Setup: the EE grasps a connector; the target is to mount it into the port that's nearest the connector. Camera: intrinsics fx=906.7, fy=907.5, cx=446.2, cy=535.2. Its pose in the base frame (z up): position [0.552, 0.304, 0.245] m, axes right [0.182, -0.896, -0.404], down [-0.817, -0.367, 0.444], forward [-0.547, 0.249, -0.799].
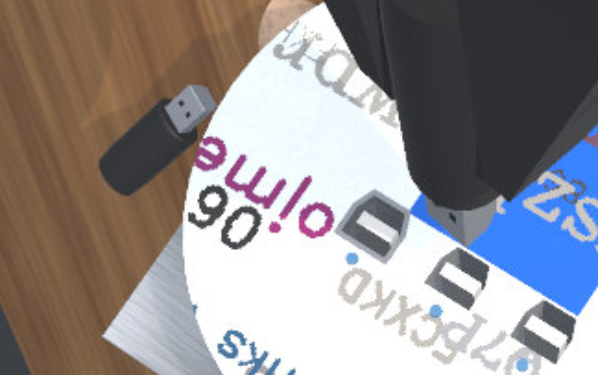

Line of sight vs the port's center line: 22 deg
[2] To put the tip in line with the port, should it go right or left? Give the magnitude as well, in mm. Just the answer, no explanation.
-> Left, 1.8 mm
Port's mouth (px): (460, 276)
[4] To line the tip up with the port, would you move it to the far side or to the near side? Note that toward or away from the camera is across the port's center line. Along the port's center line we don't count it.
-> Near side
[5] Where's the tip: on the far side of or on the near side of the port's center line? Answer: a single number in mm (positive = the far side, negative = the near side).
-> 5.2
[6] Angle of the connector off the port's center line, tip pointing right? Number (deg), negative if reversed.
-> -1
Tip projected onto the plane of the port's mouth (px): (467, 242)
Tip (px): (464, 214)
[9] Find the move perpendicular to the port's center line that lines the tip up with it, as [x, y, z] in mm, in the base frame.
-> [-4.3, -1.0, 3.3]
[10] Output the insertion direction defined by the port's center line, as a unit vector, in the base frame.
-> [-0.62, 0.15, -0.77]
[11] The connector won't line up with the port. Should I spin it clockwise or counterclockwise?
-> Spin it 12° counterclockwise.
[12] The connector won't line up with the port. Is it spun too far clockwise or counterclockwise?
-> It's spun 12° too far clockwise.
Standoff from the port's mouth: 9.5 mm
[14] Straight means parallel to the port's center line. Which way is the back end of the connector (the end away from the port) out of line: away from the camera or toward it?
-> Away from the camera
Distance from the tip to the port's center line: 5.5 mm
